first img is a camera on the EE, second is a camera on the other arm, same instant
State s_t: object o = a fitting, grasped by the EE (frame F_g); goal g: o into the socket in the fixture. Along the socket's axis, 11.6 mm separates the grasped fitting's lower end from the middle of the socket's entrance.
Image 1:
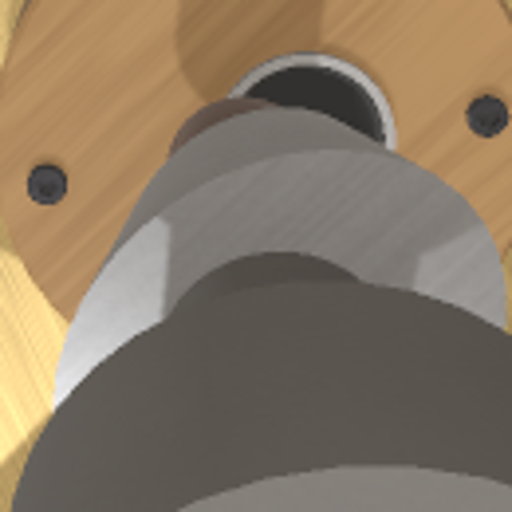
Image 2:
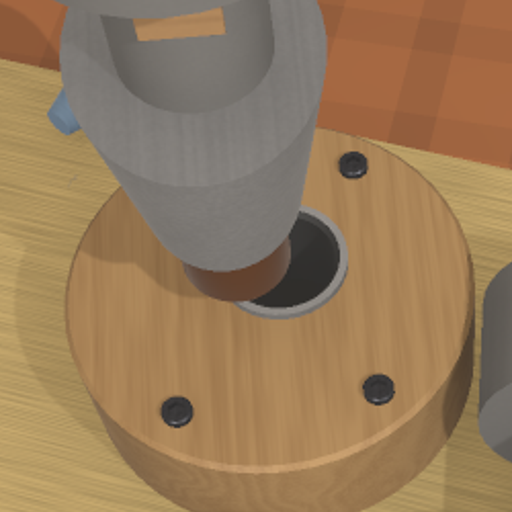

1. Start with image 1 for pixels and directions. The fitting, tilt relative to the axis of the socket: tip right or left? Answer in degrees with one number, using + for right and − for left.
1
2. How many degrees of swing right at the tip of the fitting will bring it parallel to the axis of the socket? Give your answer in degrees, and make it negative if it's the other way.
-1
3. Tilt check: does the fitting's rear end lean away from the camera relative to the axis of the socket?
yes
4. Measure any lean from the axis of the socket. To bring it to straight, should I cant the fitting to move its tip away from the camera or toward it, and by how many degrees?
Tip away from the camera, 2°
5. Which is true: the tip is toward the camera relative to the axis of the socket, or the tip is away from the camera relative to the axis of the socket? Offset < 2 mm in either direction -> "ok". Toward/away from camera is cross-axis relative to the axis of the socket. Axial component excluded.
toward
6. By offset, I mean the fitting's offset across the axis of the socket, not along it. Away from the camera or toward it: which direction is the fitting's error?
Toward the camera.
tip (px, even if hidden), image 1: (240, 165)
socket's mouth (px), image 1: (305, 142)
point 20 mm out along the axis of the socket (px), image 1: (322, 186)
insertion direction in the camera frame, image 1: [0.01, -0.26, 0.97]
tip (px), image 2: (237, 257)
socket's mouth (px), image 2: (281, 257)
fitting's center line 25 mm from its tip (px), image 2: (220, 176)
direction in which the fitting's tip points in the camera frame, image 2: [-0.02, 0.40, 0.92]
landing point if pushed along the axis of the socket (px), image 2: (245, 292)
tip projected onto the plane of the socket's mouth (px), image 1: (234, 140)
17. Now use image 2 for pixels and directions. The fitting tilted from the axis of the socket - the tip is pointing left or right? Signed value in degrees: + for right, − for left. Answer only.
-1
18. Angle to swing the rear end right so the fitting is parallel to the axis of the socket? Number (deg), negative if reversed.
-1
